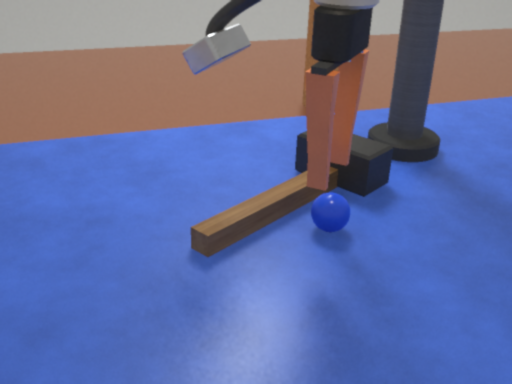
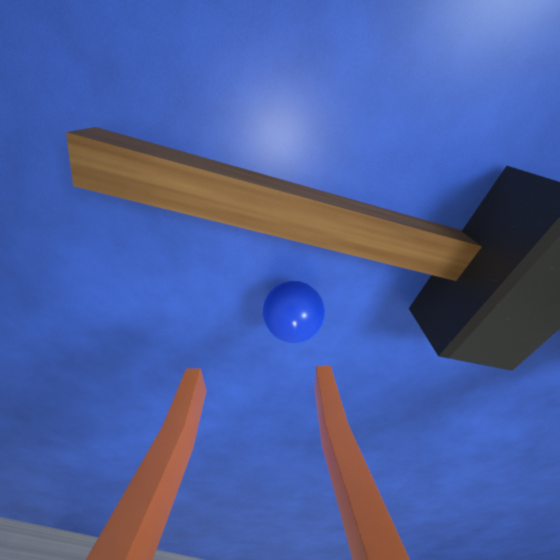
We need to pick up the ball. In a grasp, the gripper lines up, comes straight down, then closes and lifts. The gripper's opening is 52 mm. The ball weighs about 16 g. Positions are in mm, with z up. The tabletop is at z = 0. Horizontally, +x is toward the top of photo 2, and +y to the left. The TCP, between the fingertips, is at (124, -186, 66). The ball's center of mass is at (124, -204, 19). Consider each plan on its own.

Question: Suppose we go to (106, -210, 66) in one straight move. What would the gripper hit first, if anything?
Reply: Nothing

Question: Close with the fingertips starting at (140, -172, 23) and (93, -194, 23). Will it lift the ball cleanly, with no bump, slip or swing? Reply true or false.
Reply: false

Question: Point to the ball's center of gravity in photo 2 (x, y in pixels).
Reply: (293, 311)

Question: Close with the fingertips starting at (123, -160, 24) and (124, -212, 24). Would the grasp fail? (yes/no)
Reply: yes

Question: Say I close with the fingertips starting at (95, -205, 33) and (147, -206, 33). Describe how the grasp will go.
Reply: It slips out of the fingers as they lift.

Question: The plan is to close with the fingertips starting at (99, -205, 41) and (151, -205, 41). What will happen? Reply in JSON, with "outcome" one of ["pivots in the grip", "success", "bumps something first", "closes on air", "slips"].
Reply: {"outcome": "closes on air"}

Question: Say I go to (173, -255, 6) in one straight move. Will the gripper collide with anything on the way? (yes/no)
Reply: yes

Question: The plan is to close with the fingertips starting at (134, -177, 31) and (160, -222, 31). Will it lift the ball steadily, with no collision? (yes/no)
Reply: no

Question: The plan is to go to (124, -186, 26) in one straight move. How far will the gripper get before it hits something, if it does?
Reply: About 31 mm
